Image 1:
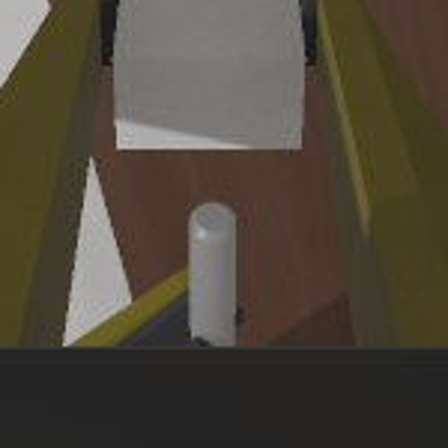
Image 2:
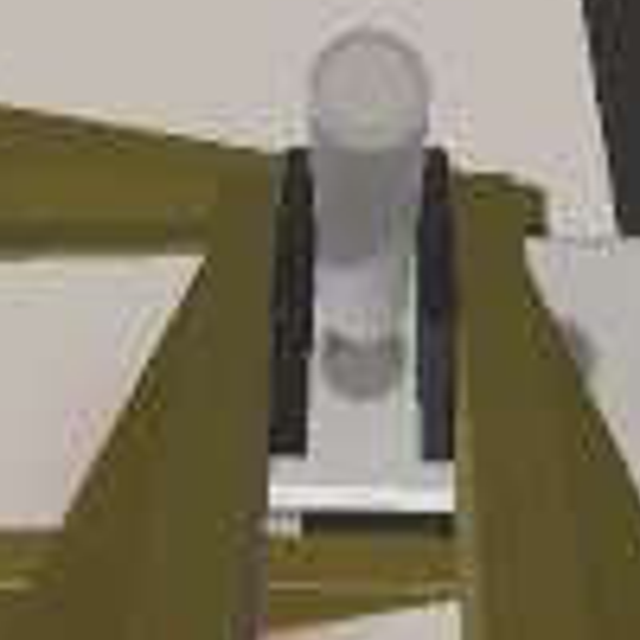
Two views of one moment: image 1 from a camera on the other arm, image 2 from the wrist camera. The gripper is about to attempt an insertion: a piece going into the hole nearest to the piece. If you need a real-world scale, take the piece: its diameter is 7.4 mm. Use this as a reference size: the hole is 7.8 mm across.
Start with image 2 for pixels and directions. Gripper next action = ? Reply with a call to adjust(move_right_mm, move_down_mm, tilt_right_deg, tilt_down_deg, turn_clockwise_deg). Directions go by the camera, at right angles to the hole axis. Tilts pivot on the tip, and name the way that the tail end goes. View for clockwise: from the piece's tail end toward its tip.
adjust(-0.1, -0.1, 0, 0, 0)
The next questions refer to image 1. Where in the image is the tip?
(212, 216)
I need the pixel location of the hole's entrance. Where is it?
(213, 90)
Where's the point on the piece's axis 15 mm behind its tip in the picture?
(212, 283)
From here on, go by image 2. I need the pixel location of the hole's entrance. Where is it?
(363, 353)
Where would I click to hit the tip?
(365, 300)
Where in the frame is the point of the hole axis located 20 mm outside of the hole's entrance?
(363, 313)
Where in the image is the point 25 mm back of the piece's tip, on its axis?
(366, 233)
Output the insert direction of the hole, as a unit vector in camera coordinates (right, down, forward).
[0.02, 0.42, 0.91]
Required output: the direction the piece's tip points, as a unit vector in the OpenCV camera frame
[0.01, 0.42, 0.91]
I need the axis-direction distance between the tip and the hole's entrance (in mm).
25.7
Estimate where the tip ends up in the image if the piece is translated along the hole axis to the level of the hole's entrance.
(364, 354)
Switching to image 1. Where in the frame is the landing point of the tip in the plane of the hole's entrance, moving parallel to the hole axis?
(213, 89)
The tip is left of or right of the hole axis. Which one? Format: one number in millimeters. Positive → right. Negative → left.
-0.1
